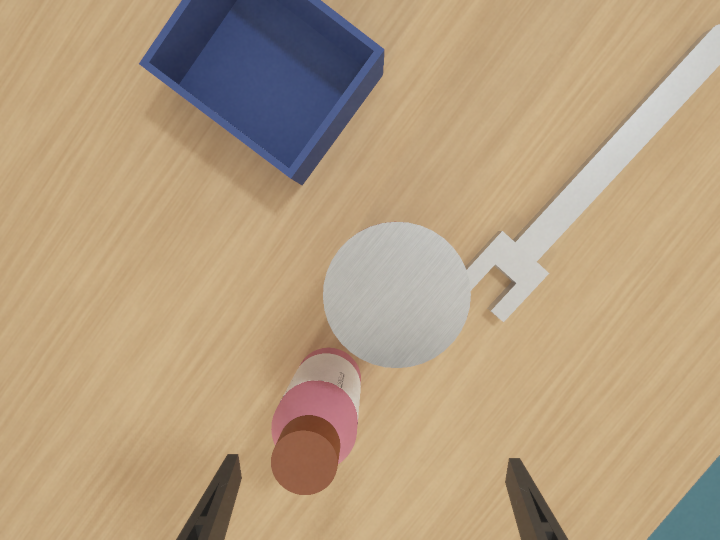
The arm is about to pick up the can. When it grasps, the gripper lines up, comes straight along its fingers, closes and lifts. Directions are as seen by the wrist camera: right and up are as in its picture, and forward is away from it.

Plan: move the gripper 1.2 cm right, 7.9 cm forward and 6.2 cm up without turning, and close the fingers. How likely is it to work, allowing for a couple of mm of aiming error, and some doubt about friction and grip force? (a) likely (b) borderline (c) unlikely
a
